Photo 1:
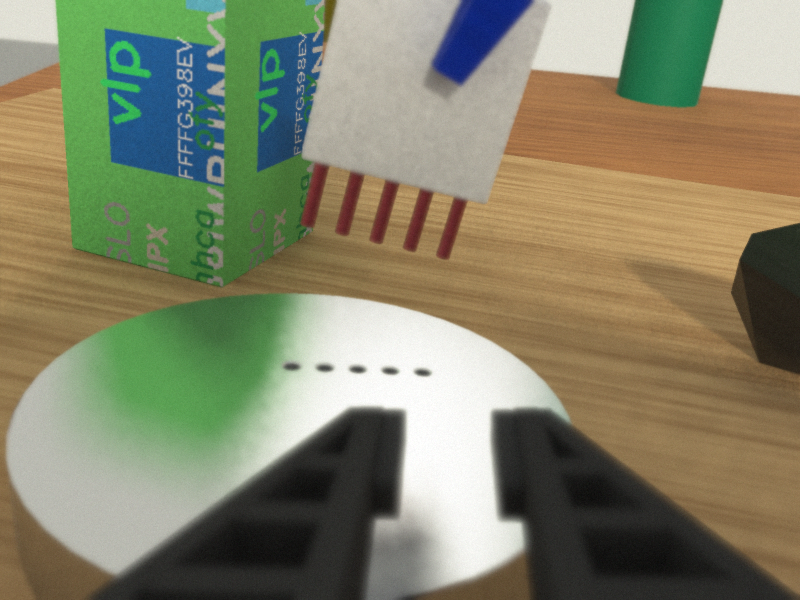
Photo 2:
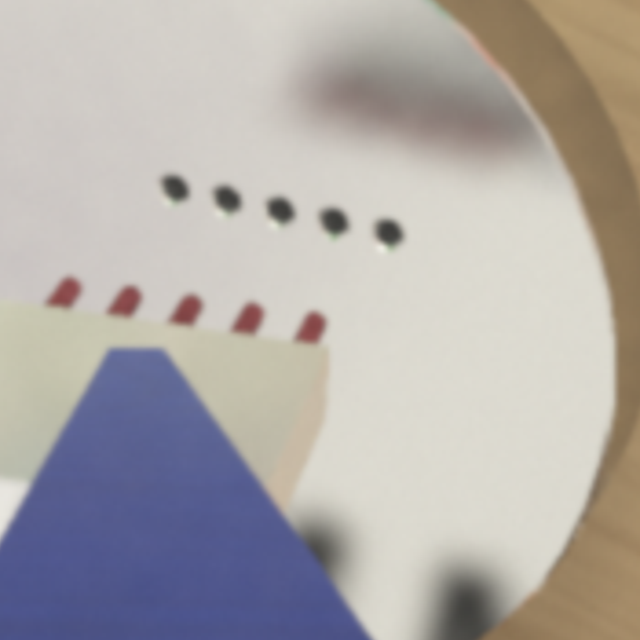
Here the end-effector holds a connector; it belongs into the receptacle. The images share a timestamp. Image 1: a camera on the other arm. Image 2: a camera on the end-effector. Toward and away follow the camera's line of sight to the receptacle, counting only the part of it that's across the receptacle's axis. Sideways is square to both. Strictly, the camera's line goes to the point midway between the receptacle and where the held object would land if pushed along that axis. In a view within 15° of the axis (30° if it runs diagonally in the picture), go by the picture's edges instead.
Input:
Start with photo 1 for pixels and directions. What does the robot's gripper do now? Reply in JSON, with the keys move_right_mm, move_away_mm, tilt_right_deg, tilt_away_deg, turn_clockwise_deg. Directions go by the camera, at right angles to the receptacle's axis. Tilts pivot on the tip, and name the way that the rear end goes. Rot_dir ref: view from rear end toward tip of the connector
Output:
{"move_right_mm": -1.1, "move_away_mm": -0.2, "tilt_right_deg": -10, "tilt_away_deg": -1, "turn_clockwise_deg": 0}
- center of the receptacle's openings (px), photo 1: (357, 368)
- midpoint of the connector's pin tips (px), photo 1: (375, 241)
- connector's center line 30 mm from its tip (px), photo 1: (434, 33)
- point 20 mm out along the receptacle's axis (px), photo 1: (367, 248)
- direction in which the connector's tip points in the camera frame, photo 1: [-0.27, 0.88, 0.38]
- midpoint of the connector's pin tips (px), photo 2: (191, 304)
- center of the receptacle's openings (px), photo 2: (278, 212)
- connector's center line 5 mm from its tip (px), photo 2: (176, 330)
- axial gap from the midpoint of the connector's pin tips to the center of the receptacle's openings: 21 mm
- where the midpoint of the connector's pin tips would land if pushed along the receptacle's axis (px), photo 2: (290, 213)
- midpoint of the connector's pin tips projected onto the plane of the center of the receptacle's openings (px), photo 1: (364, 368)
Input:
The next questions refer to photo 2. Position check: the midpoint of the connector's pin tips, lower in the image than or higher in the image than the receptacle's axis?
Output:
lower
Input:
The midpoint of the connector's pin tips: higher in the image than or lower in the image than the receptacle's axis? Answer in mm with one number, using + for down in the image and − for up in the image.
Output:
1
